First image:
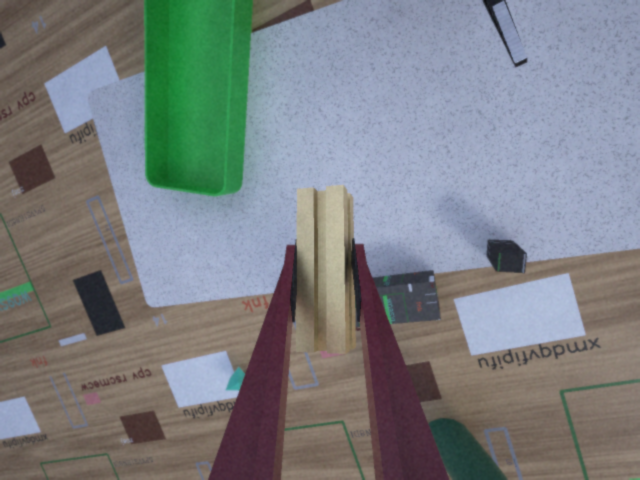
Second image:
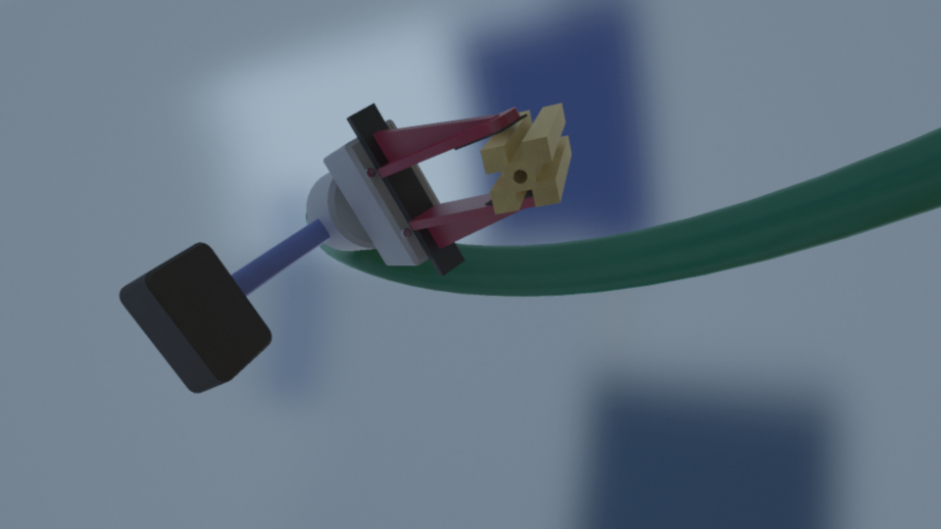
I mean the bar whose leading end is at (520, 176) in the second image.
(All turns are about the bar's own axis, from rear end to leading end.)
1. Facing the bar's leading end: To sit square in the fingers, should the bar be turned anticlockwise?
yes
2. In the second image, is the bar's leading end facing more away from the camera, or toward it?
toward
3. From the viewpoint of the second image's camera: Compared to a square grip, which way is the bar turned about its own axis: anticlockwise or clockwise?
clockwise
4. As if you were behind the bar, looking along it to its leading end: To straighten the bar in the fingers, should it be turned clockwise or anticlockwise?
clockwise
